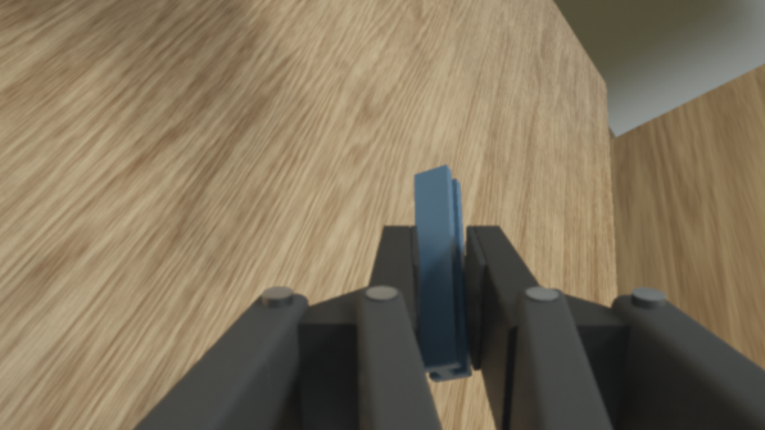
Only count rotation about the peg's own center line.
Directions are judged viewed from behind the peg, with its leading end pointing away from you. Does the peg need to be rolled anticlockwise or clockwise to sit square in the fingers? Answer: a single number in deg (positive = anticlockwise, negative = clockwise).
-27.1
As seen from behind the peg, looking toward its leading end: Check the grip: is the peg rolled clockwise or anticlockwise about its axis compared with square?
Anticlockwise
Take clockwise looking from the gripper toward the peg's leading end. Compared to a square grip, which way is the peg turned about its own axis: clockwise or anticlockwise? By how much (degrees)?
Anticlockwise, 27.1°
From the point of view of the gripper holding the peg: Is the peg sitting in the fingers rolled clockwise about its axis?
No
